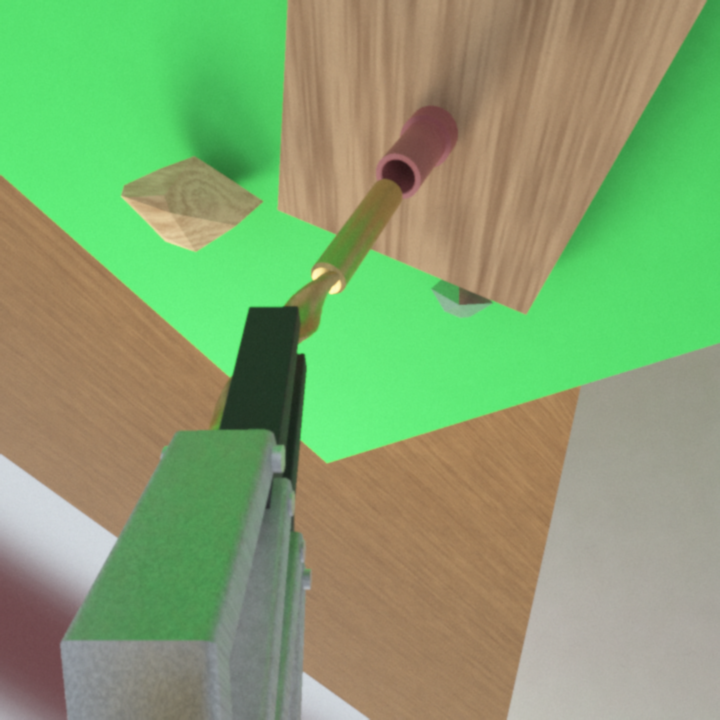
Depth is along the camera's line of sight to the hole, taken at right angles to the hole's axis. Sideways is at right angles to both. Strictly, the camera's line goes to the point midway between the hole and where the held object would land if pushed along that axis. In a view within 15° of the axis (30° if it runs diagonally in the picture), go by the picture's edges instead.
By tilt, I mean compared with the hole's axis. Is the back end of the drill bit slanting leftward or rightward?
It slants rightward.
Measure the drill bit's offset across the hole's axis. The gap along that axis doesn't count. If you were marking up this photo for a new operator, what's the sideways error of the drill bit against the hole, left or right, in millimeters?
Right, 1 mm
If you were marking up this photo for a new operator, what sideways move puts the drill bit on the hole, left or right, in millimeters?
Left, 1 mm
